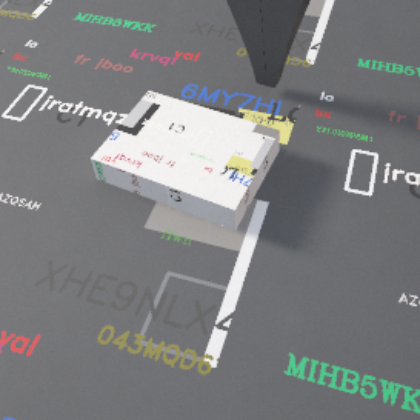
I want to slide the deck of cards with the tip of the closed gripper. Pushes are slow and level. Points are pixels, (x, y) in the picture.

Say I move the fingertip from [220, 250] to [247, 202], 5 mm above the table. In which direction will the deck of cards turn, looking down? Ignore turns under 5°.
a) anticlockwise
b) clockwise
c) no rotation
a
